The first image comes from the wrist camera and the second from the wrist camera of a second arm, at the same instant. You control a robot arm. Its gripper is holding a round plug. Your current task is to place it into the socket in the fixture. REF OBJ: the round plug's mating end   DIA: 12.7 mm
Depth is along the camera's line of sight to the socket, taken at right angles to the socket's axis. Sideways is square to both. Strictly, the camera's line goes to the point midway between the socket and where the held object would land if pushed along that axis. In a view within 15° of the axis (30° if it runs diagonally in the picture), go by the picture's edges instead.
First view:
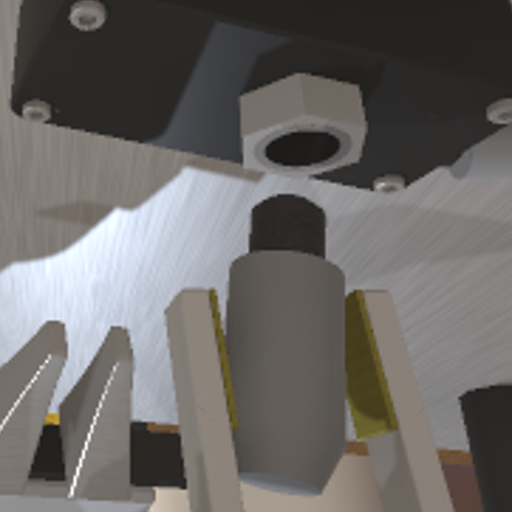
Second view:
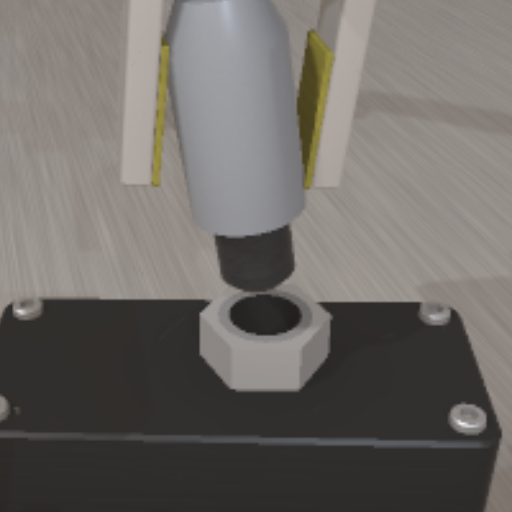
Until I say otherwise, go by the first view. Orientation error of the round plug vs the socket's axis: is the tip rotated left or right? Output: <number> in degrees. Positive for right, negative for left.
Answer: +7
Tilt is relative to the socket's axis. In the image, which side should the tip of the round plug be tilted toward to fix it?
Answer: Left
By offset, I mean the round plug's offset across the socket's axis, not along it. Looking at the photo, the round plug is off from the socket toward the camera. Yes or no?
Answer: No
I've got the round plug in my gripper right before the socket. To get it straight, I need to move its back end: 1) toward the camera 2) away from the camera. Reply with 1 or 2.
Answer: 2
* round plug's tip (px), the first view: (288, 206)
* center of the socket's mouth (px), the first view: (301, 149)
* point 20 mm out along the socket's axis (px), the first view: (315, 246)
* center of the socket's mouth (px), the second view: (265, 314)
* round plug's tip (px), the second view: (259, 277)
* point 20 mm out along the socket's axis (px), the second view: (268, 217)
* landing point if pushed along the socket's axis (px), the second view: (257, 327)
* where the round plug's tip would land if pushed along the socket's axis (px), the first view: (282, 158)
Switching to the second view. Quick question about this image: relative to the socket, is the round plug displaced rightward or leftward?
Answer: It's displaced leftward.
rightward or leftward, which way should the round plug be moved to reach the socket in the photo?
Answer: rightward
